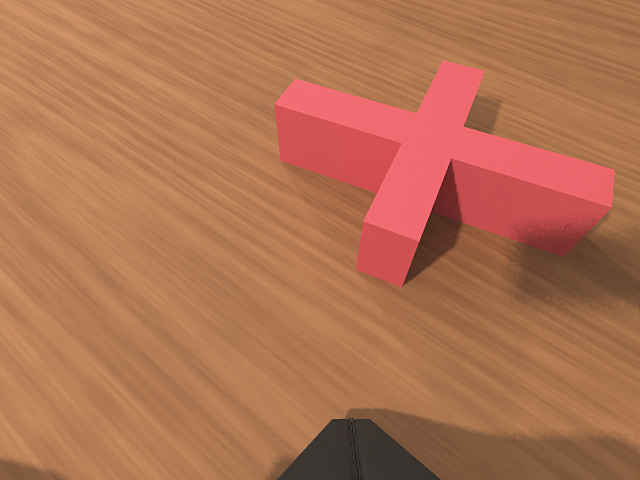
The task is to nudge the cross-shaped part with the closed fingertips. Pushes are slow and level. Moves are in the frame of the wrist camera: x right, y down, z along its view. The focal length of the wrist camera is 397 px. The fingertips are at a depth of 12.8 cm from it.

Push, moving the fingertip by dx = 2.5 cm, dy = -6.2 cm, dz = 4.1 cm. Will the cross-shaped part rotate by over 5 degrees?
No.

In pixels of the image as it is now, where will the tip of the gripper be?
(402, 233)
